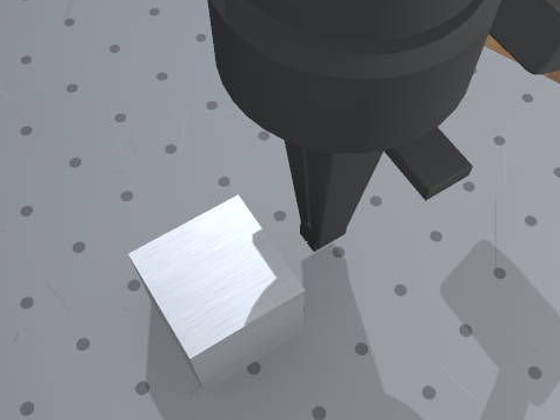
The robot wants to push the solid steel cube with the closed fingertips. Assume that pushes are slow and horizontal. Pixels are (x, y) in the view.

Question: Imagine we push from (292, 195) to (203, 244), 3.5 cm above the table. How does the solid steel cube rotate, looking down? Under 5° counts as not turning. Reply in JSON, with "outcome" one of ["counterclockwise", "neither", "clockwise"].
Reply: {"outcome": "counterclockwise"}
